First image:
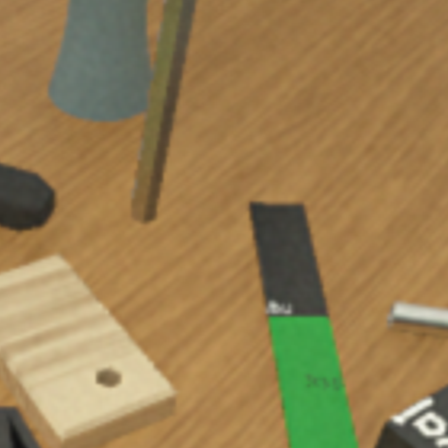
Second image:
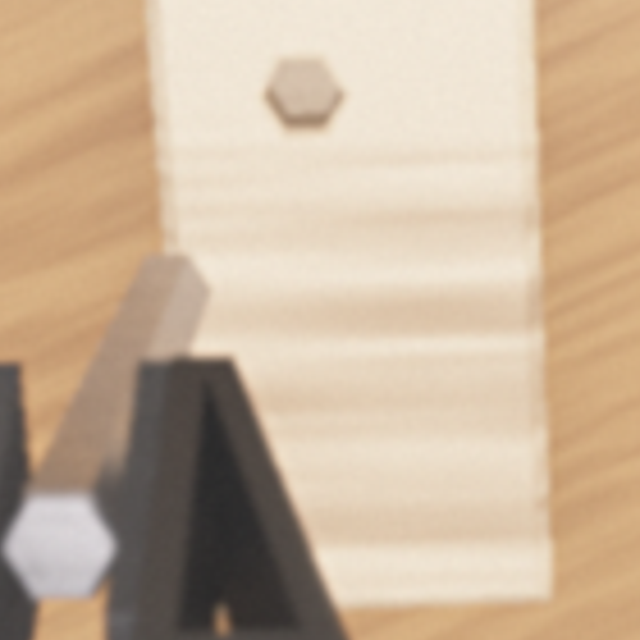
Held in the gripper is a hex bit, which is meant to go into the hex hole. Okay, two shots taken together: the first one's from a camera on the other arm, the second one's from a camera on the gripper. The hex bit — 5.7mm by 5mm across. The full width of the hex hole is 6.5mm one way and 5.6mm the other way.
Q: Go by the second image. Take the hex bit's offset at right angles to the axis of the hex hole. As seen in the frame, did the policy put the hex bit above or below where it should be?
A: Below
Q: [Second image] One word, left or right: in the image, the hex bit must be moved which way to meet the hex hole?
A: right
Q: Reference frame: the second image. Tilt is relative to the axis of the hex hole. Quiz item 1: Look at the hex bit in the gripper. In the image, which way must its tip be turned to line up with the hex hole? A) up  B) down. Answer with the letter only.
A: A
